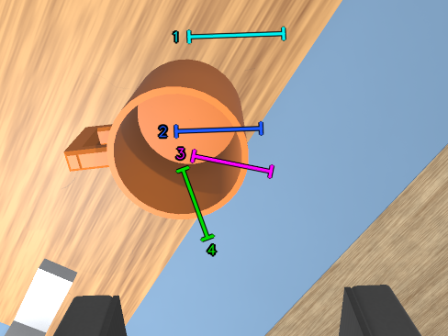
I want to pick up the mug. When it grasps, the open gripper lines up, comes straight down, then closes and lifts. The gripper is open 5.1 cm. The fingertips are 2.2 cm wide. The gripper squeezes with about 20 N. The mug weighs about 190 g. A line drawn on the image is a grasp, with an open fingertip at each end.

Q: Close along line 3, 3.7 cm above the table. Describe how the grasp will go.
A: It's held firmly, and lifts cleanly.
